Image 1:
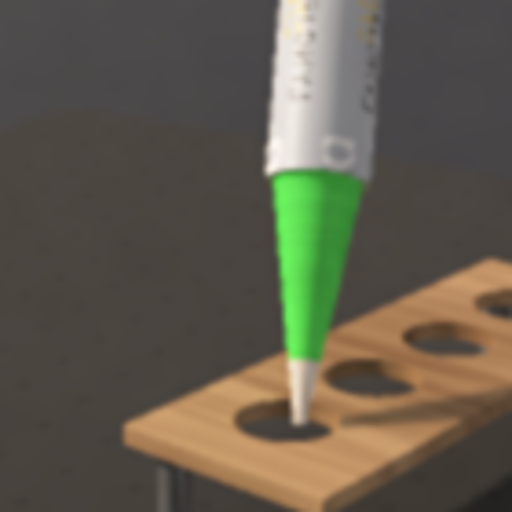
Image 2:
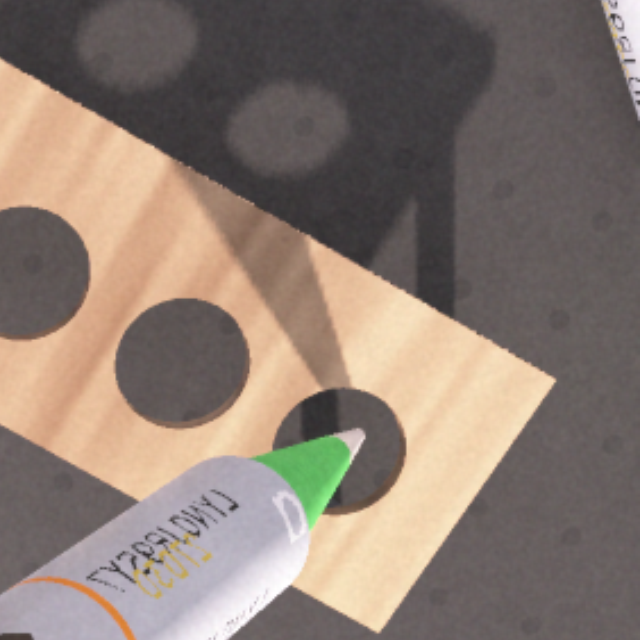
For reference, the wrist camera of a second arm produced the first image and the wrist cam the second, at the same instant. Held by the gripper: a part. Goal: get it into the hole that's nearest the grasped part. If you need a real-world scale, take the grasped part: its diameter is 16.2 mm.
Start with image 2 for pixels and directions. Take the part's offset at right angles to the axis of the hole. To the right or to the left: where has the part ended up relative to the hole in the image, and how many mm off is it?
To the right, 2.1 mm

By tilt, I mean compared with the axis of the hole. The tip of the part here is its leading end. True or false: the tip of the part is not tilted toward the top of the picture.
False

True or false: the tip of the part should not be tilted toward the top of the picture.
True

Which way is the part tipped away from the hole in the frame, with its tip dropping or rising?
rising

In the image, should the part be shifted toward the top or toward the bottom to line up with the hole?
Toward the bottom

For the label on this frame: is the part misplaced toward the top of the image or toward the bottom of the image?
Top

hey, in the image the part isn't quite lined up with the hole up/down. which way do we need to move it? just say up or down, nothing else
down

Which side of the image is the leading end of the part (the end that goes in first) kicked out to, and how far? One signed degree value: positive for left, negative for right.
-32°

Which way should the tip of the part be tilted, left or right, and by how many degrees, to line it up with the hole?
Left, 32 degrees

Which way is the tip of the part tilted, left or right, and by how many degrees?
Right, 32 degrees
